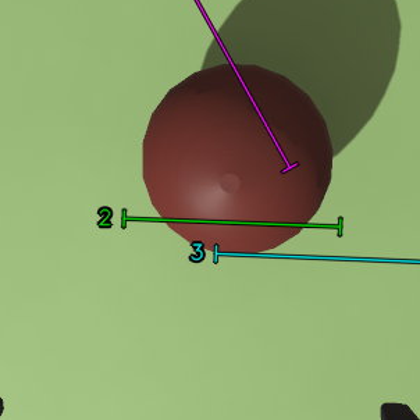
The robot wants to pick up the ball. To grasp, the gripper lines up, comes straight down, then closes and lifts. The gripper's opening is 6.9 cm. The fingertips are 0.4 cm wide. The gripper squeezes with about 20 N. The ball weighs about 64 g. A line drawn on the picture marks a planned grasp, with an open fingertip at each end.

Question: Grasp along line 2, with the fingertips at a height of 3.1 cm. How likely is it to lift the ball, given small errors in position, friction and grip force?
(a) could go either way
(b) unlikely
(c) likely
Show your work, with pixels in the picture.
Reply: Open fingertips: (124, 218) and (340, 226)
Way in: clear.
The fingers overlap it by 2.2 cm from their tips.
They meet a corner or a slope.
That's too steep for friction to hold.
Answer: b
